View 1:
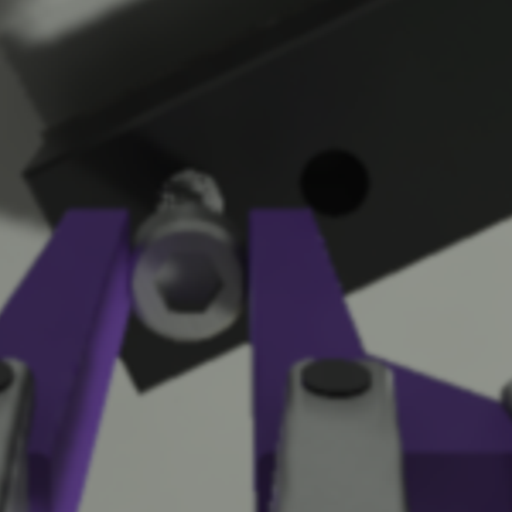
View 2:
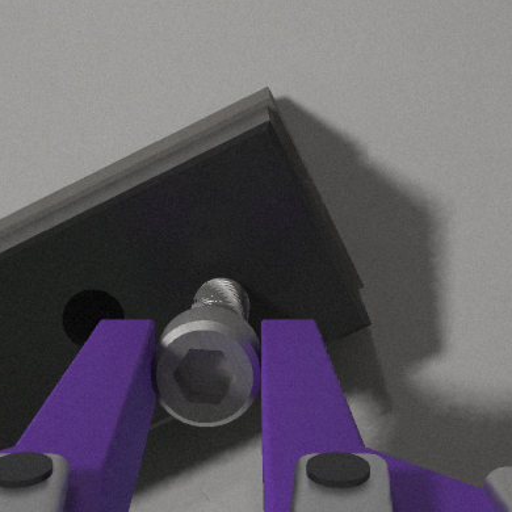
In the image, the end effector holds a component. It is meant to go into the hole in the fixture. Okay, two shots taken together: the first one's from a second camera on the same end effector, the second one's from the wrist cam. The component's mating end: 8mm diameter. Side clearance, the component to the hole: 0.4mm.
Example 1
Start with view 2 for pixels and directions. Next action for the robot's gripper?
Swing the component's tail end 2° right, pivoting on its leading end. Shift the component 16.4 mm left and 7.5 mm away from the camera. Then push it straight in.
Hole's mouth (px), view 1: [334, 183]
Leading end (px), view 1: [189, 202]
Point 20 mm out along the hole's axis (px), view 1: [351, 236]
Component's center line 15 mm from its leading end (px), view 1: [188, 243]
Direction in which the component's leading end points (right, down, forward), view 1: [-0.04, -0.12, 0.99]
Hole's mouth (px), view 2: [93, 319]
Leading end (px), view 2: [222, 304]
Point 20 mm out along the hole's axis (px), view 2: [66, 373]
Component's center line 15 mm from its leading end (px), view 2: [213, 340]
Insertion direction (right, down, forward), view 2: [0.00, -0.13, 0.99]
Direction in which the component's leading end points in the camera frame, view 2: [0.04, -0.13, 0.99]
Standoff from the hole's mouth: 0.3 mm
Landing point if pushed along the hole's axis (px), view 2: [222, 303]
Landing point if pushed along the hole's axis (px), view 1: [189, 201]

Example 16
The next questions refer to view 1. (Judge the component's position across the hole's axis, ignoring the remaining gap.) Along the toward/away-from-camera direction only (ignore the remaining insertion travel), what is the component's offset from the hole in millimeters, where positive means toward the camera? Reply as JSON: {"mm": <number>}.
{"mm": -1.0}

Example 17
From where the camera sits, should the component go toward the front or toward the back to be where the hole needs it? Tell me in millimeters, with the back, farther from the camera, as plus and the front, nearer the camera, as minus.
-1.0 mm
